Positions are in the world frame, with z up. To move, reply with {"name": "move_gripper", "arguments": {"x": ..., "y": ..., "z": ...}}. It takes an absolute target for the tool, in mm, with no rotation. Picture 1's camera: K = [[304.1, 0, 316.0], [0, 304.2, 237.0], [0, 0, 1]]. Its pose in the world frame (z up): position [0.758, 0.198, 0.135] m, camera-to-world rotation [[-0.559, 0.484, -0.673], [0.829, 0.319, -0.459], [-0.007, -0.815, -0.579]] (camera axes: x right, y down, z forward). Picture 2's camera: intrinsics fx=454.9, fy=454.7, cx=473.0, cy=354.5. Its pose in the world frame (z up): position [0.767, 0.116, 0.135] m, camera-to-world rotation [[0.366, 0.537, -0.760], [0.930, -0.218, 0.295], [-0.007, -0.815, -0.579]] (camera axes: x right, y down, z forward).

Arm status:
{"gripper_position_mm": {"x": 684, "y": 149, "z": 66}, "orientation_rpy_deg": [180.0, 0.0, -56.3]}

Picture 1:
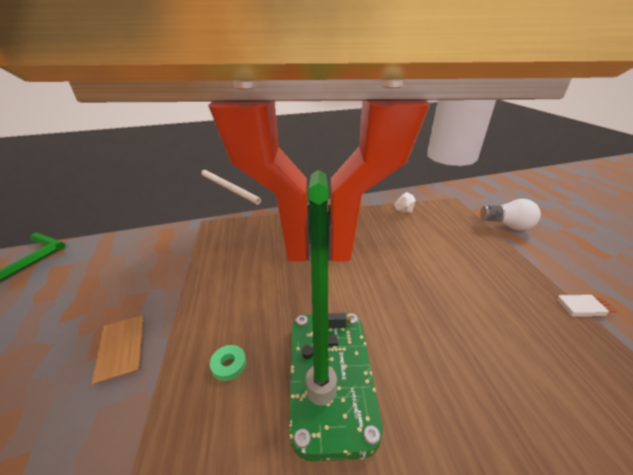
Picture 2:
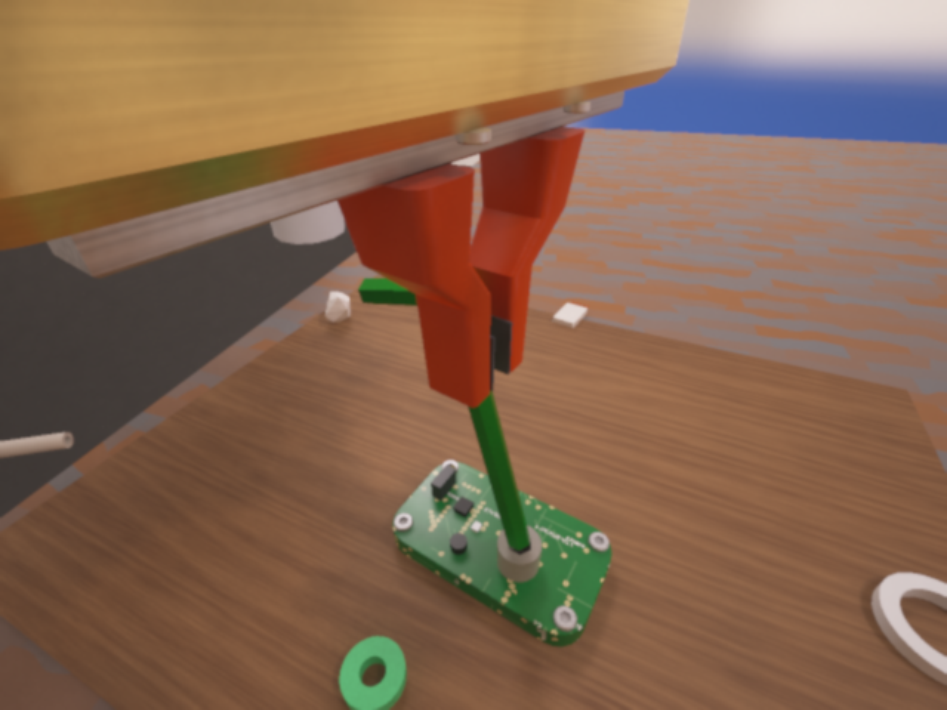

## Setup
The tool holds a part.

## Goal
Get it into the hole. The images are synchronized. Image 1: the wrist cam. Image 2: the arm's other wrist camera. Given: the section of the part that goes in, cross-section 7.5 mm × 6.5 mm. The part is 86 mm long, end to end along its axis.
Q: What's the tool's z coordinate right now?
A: 66
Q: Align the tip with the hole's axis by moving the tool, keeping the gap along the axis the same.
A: {"name": "move_gripper", "arguments": {"x": 684, "y": 149, "z": 66}}
